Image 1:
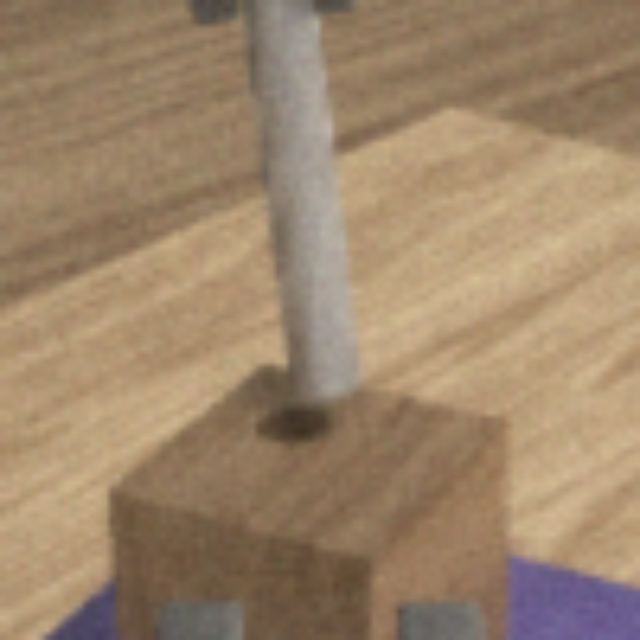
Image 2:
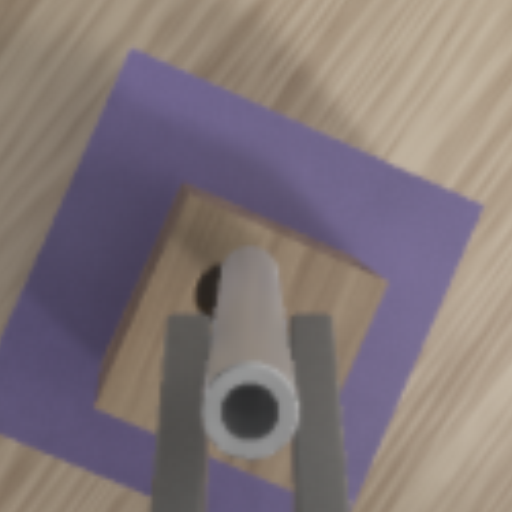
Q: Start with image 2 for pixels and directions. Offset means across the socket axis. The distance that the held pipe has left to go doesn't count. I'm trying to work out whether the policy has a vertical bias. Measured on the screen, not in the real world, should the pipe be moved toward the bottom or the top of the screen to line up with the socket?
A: Bottom
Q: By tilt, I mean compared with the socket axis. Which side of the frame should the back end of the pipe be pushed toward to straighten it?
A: Right
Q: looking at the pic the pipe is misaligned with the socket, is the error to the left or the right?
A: to the right
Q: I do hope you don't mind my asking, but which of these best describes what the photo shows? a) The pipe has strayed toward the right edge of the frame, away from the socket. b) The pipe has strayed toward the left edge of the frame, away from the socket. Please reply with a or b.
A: a
